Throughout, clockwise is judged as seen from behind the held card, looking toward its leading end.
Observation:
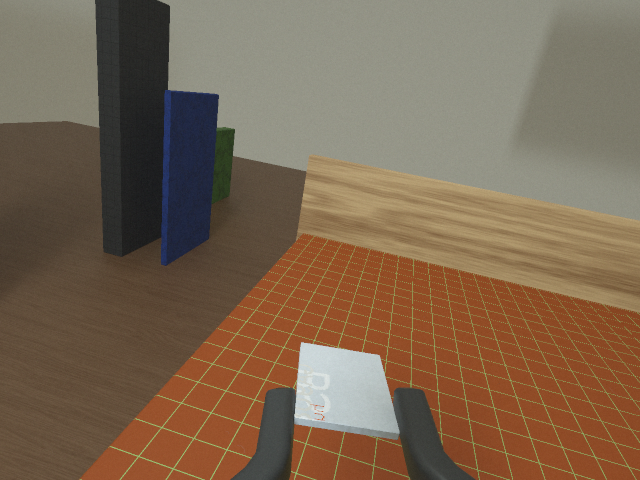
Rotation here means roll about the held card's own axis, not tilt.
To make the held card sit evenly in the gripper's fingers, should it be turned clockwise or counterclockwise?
counterclockwise
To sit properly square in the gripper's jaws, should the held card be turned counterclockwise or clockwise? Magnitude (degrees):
counterclockwise, 10.4 degrees
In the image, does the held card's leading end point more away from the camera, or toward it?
away
